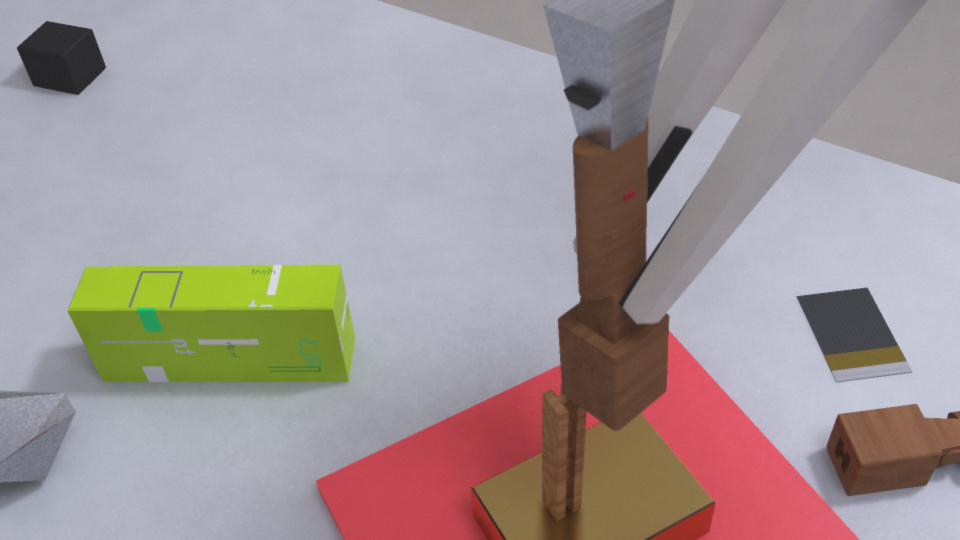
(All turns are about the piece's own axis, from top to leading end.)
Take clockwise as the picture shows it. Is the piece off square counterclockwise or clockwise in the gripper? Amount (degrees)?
Counterclockwise, 13.5 degrees
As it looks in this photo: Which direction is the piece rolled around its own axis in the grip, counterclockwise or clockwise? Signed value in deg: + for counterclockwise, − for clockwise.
+13.5
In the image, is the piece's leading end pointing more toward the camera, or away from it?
Away
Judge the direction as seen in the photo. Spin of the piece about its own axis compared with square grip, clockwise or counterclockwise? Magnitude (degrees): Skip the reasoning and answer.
Counterclockwise, 13.5 degrees
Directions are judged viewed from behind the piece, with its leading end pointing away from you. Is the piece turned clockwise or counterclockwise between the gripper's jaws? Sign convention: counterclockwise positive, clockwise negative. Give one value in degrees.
+13.5
